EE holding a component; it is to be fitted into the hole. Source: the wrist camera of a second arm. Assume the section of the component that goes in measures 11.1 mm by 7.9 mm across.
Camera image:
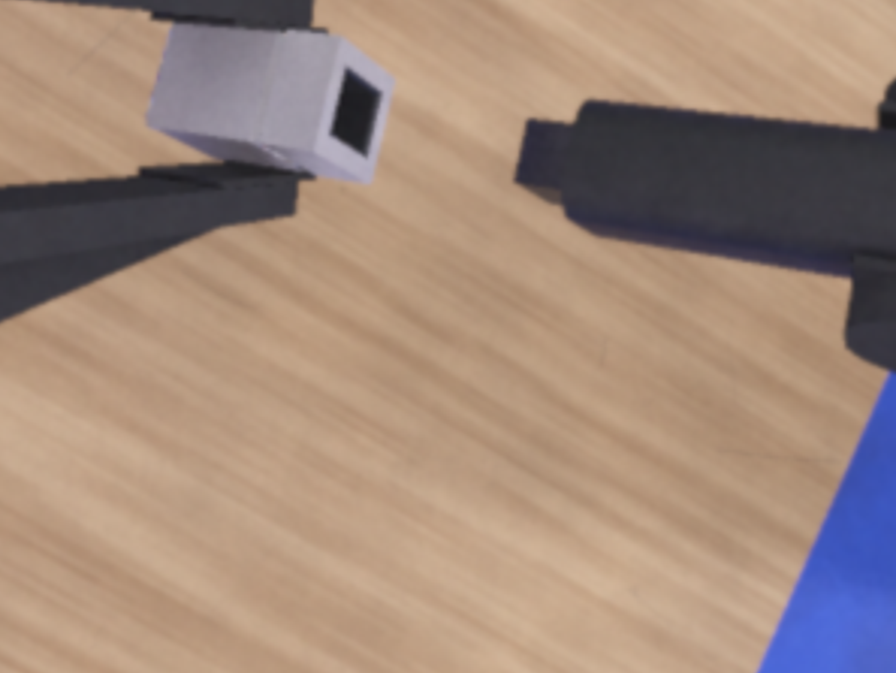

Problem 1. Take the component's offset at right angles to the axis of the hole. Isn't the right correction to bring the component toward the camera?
No
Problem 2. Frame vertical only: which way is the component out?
Toward the bottom
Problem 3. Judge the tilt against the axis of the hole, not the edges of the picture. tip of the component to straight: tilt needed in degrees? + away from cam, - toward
-5°
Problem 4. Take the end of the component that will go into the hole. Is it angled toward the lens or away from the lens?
Away from the lens
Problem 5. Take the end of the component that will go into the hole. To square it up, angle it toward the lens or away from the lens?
Toward the lens
